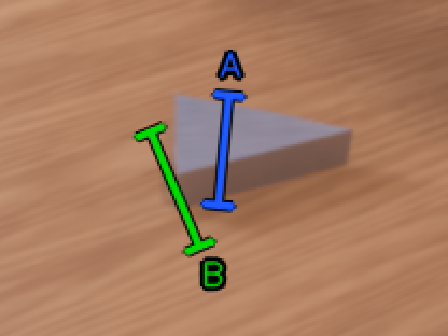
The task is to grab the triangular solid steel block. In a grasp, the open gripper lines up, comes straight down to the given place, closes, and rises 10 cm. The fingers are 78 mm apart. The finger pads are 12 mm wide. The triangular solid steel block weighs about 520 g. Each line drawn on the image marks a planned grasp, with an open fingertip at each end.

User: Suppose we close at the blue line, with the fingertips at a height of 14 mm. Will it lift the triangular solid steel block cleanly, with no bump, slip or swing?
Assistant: Yes.
